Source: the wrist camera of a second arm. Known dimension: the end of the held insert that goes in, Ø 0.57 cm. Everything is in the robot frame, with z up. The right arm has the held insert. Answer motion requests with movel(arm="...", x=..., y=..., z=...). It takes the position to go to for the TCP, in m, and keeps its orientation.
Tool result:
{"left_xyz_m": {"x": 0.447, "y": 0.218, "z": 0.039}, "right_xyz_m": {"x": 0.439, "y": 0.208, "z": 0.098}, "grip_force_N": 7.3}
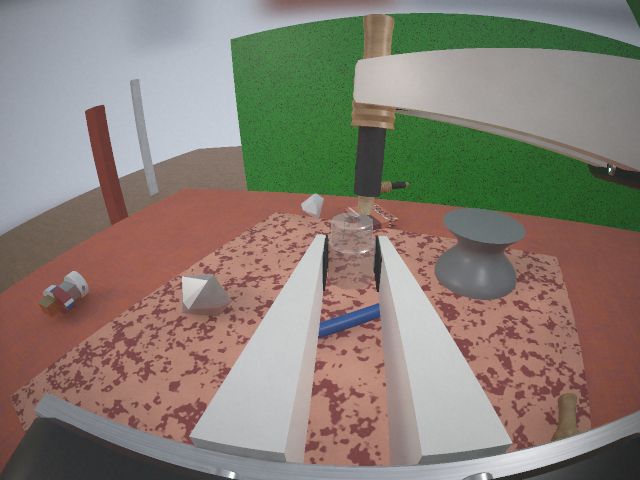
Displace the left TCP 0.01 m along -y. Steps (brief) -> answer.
Now at {"x": 0.447, "y": 0.218, "z": 0.039}
Move by {"x": 0.000, "y": -0.010, "z": 0.000}
x: 0.447 + 0.000 = 0.447
y: 0.218 - 0.010 = 0.208
z: 0.039 + 0.000 = 0.039
Answer: movel(arm="left", x=0.447, y=0.208, z=0.039)
